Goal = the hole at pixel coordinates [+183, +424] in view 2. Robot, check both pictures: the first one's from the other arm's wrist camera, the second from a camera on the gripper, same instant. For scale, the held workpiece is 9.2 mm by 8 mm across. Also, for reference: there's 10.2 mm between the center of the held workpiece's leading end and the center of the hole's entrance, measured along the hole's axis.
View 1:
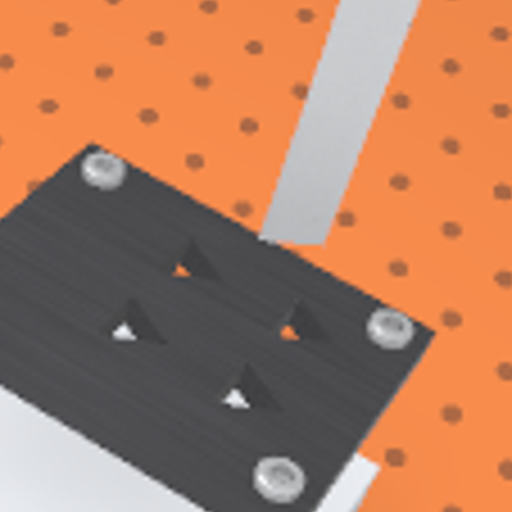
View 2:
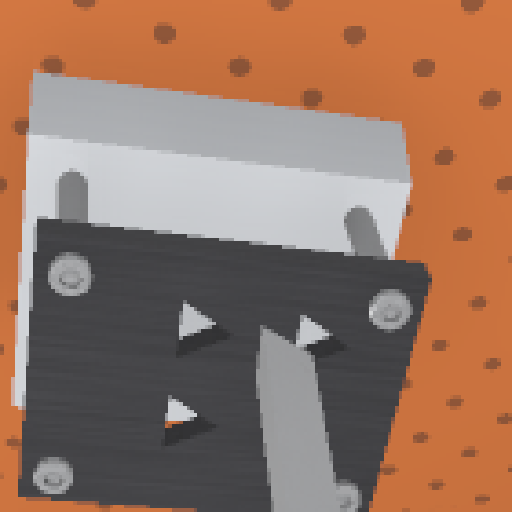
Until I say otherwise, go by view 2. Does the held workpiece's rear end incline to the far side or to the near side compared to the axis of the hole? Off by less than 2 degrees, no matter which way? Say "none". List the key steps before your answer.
Tip at [276, 351]
30 mm back along its center line: [295, 481]
If it were straight, that would be at [300, 468]
The difference has a component of 11.6 px to the far side
At about 6.17 px/mm, that's 11.6 / 6.17 = 1.9 mm
Its rear end leans asin(1.9 / 30) = 4° that way, so its tip points to the near side
So: Far side

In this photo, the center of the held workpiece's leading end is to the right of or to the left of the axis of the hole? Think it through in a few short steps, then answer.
Tip at [276, 351], hole at [183, 424]
Gap along the axis ≈ 10.2 mm
Pushed straight in, it lands at [269, 317]
Its miss has a component of 100.4 px right
Scale that way ≈ 6.34 px/mm
Offset = 100.4 / 6.34 = 15.8 mm
So: Right

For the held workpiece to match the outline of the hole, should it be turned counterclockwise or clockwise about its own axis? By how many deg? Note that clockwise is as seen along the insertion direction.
Clockwise, 4 degrees

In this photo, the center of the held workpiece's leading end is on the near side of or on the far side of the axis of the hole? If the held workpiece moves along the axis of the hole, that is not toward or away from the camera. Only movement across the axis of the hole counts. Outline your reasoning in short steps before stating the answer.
View 2: tip at [276, 351], hole at [183, 424]
View 1: tip at [287, 231], hole at [132, 324]
Let g be the gap along the axis, d the offset away from view 2's camera, and s the offset to the right in view 2
s ≈ 15.8 mm
In view 2 it looks -9.4 mm out along the axis: 0.55 g + 0.83 d - 0.05 s = -9.4
In view 1 it looks 18.4 mm out along the axis: 0.74 g - 0.67 d - 0.04 s = 18.4
Solving: g = 10.2 mm, d = -17.1 mm
So: Near side
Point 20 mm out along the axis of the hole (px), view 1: [167, 211]
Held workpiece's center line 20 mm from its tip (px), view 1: [329, 115]
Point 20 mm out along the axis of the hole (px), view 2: [190, 497]
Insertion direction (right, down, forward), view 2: [-0.12, -0.64, 0.76]
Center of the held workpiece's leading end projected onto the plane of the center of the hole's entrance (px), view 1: [266, 285]

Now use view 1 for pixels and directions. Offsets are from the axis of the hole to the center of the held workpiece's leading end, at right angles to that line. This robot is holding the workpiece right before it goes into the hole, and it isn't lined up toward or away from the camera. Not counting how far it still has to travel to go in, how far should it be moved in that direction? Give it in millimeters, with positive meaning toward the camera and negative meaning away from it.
+17.0 mm
